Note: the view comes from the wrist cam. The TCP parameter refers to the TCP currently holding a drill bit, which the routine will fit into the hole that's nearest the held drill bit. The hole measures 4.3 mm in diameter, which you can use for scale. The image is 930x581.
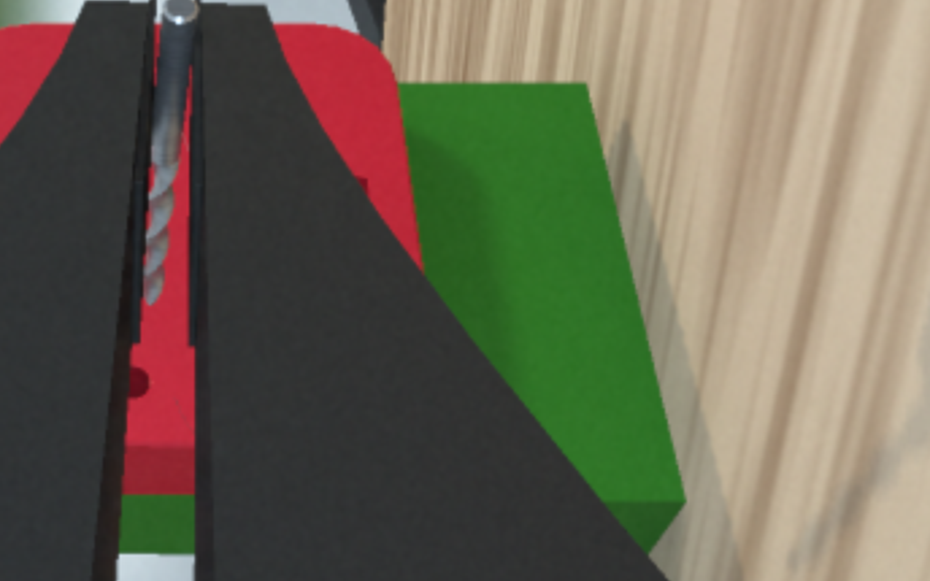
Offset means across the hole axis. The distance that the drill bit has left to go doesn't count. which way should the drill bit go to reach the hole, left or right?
left
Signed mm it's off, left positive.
-1.7 mm
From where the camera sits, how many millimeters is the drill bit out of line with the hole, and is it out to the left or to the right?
1.7 mm, to the right
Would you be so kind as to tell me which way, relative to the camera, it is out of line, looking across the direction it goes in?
Away from the camera
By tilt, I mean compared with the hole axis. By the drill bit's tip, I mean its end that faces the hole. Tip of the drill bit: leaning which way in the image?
Left
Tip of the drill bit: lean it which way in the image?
Right
